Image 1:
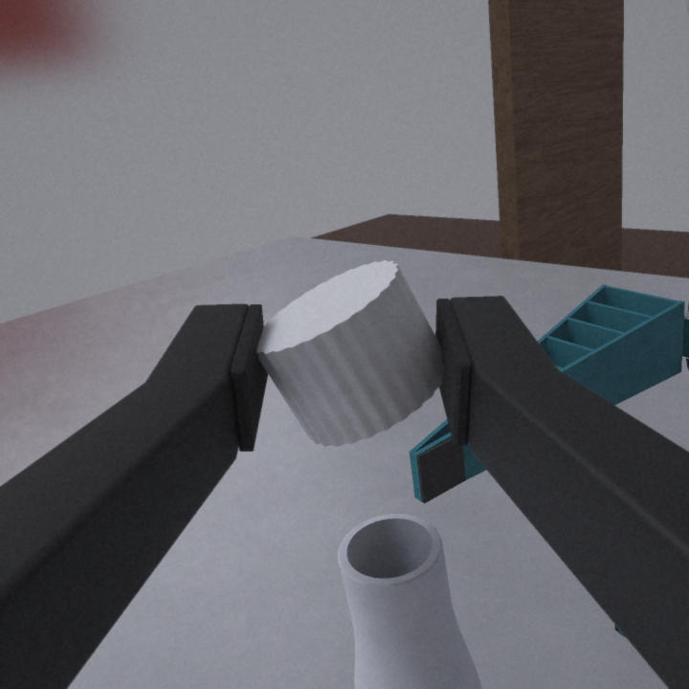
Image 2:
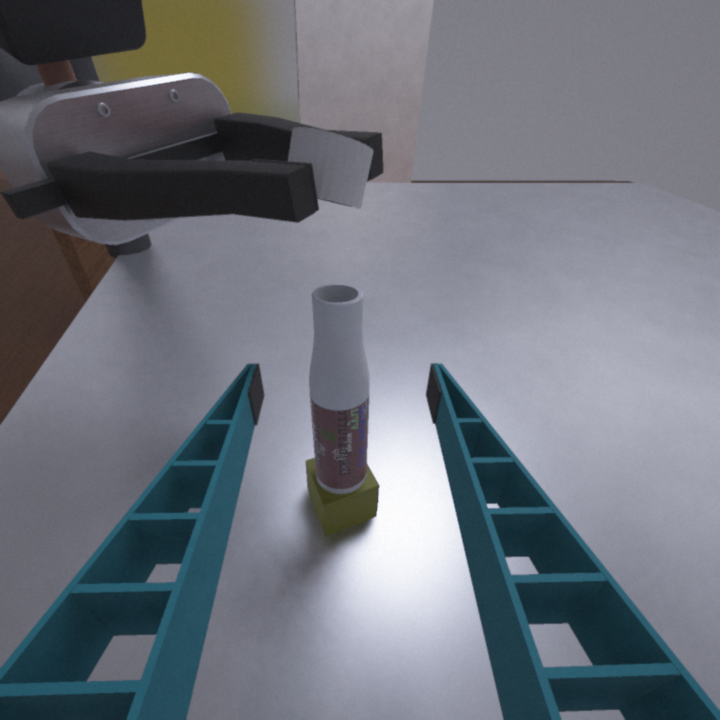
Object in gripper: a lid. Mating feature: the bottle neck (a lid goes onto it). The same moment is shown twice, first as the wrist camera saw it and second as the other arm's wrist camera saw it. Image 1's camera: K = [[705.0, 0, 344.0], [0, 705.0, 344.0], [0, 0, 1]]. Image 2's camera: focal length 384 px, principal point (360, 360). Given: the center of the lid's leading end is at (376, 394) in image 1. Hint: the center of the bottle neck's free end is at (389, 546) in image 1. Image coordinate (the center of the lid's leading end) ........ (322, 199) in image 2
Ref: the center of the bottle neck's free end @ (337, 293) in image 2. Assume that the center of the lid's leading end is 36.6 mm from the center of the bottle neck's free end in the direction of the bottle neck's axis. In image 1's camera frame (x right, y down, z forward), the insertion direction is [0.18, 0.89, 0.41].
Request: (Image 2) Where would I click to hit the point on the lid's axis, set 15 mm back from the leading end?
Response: (331, 153)
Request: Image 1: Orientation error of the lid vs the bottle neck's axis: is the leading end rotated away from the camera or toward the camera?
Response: toward
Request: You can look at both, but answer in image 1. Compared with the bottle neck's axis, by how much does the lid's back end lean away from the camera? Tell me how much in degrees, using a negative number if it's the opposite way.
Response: 4
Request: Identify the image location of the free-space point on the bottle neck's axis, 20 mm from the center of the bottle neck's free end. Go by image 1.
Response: (373, 464)
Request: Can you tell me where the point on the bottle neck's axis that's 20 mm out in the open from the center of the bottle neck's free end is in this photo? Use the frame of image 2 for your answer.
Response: (336, 245)
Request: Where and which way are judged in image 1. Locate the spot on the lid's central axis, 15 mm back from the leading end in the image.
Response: (335, 324)
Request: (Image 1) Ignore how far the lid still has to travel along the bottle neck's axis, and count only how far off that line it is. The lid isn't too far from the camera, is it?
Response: No, it isn't.
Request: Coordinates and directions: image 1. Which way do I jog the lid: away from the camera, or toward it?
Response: away
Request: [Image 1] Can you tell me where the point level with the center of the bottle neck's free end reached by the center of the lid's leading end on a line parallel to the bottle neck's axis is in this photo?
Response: (406, 555)
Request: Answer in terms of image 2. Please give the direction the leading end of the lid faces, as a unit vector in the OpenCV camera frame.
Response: [-0.22, 0.92, 0.33]
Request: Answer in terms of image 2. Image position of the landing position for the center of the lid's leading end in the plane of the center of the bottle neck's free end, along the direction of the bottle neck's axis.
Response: (326, 294)
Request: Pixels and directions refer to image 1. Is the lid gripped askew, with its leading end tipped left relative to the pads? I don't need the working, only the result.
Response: no
